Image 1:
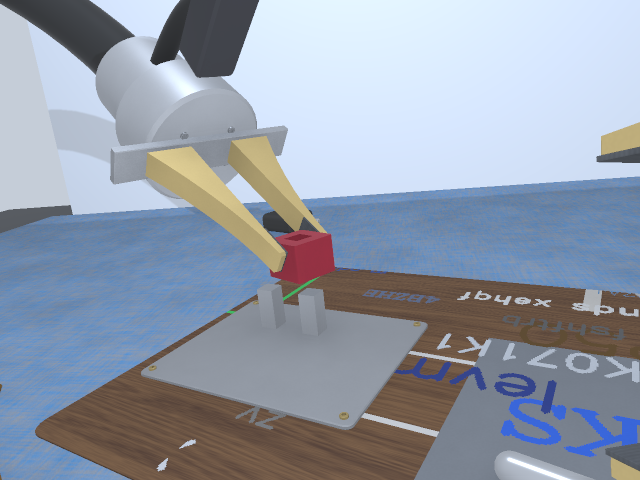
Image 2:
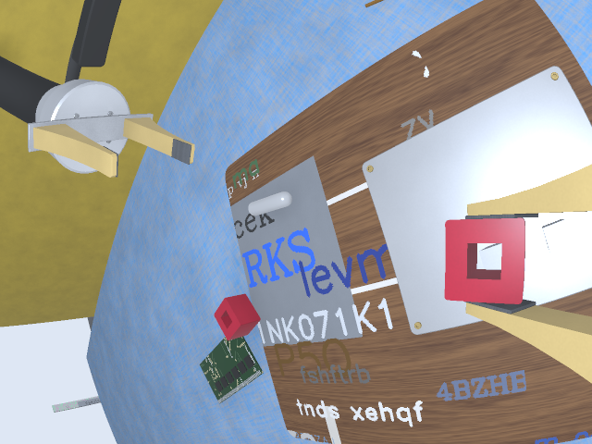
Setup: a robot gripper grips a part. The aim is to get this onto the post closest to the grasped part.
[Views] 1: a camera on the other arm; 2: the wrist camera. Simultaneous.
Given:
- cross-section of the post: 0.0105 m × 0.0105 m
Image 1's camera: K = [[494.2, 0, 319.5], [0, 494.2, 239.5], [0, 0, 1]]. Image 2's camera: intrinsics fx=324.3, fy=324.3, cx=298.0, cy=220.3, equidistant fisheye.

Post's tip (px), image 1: (310, 291)
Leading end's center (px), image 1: (302, 273)
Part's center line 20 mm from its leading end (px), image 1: (298, 239)
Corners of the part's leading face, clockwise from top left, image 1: (269, 276), (305, 263), (336, 270), (299, 284)
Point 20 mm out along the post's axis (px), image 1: (306, 258)
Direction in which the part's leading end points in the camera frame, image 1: [0.12, 0.96, 0.24]
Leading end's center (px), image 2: (491, 254)
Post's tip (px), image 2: (493, 259)
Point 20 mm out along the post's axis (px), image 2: (486, 266)
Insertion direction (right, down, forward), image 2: [0.67, -0.01, 0.74]
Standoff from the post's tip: 12.1 mm
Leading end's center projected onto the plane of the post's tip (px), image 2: (495, 251)
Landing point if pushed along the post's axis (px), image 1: (305, 293)
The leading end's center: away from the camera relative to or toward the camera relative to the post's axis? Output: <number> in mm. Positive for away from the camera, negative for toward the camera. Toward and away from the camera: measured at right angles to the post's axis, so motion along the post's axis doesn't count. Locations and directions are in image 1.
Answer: -1.7
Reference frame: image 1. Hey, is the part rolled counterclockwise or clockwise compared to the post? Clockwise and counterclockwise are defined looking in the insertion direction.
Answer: Clockwise
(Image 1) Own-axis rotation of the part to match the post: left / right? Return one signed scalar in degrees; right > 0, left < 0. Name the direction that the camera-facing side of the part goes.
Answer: +18
